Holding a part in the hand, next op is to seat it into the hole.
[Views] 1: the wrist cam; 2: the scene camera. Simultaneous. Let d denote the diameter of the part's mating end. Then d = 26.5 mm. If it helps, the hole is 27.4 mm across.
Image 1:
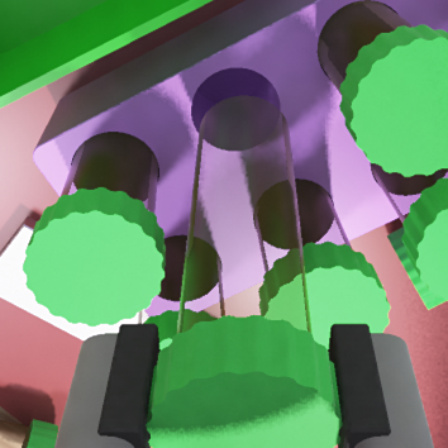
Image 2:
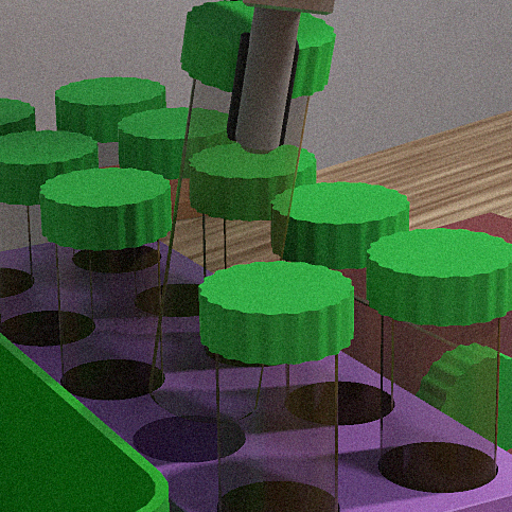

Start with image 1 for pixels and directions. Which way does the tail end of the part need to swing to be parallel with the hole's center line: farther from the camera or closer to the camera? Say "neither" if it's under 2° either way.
closer

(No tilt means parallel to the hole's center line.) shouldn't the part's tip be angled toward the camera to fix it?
no

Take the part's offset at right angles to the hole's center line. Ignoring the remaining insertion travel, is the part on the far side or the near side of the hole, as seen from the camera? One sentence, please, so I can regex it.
It is on the far side.

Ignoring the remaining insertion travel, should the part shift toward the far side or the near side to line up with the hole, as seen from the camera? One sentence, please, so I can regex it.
It should shift toward the near side.

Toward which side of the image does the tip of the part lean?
Right

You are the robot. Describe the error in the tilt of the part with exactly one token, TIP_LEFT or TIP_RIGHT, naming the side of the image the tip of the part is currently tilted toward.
TIP_RIGHT
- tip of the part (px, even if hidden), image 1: (244, 133)
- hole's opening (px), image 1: (235, 110)
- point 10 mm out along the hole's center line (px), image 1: (238, 123)
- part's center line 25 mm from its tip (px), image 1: (244, 184)
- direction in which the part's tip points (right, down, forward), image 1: [0.00, -0.55, 0.84]
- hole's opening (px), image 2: (189, 438)
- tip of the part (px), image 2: (202, 398)
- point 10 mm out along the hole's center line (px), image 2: (188, 400)
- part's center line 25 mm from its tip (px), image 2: (217, 306)
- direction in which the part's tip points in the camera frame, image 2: [-0.10, 0.90, 0.43]
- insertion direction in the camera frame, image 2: [0.05, 0.94, 0.34]
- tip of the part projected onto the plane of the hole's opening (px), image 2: (203, 435)
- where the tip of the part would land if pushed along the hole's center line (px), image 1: (241, 121)
